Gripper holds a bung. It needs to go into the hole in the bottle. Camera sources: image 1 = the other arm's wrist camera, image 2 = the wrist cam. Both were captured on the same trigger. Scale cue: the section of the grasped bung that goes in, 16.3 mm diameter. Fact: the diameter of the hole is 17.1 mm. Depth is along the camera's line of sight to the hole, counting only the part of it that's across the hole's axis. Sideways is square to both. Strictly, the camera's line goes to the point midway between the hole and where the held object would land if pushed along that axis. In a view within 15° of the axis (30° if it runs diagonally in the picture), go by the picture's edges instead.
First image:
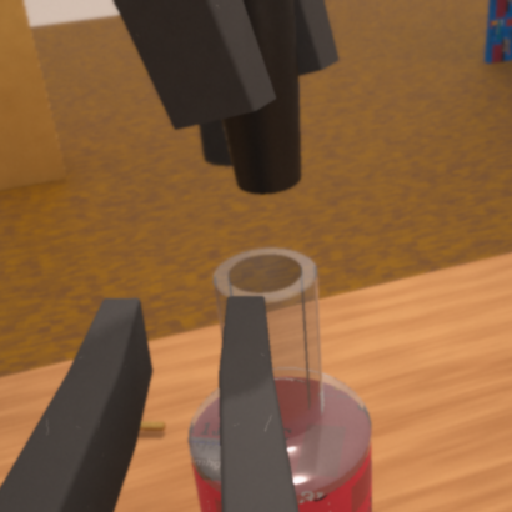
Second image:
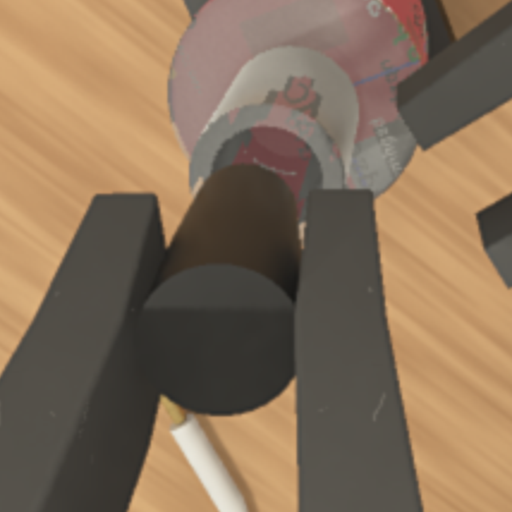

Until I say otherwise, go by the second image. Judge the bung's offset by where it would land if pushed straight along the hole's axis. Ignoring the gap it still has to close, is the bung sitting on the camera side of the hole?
Yes
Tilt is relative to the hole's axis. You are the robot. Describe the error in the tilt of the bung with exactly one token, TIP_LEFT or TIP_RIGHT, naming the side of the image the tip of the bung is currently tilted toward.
TIP_LEFT
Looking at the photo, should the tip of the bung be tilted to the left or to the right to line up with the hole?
To the right.
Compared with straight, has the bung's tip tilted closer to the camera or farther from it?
Farther from the camera.
